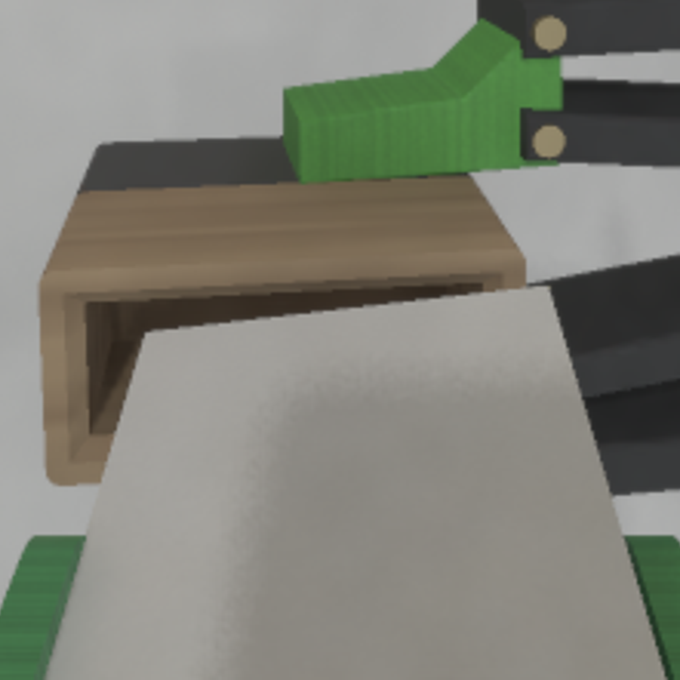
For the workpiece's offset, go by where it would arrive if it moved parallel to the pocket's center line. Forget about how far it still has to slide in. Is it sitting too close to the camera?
Yes
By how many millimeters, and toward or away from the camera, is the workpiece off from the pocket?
2 mm toward the camera.
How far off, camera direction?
2 mm too close to the camera.
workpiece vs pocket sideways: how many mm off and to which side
7 mm, right
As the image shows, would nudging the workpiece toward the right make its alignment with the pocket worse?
Yes
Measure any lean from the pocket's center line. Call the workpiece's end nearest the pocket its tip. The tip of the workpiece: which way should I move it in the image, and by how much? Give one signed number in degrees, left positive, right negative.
7.0°
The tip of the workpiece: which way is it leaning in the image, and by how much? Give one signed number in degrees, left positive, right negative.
-7.0°
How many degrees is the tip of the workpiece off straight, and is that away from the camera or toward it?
7.9°, toward the camera
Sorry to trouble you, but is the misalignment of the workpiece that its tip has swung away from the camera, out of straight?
No
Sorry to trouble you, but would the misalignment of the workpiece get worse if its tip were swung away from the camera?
No
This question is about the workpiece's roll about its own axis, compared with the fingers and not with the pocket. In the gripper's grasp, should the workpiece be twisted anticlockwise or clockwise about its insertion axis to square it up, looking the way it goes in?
Clockwise
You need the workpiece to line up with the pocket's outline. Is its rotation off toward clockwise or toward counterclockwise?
It's off toward counterclockwise.
